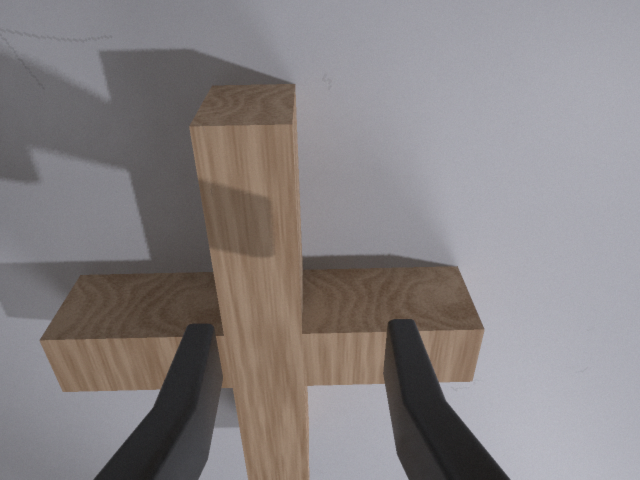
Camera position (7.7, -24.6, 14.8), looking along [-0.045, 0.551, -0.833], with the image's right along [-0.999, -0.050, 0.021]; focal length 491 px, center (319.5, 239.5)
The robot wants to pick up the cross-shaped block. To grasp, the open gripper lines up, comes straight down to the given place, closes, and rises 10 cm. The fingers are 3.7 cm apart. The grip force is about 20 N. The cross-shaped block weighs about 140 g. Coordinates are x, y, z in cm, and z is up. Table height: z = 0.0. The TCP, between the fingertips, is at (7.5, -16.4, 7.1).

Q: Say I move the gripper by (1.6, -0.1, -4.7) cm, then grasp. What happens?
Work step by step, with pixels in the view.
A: Open fingertips: (188, 233) and (312, 230)
Their height above the table: 2.4 cm
Way in: clear.
The fingers overlap it by 1.0 cm from their tips.
Width at the pads: 2.4 cm
Once gripped, the pads press on it head-on.
Weight: about 140 g
Center of mass: (269, 326), 4.5 cm horizontally from the middle of where it's gripped
The pads can hold that.
Answer: It's held firmly, and lifts cleanly.
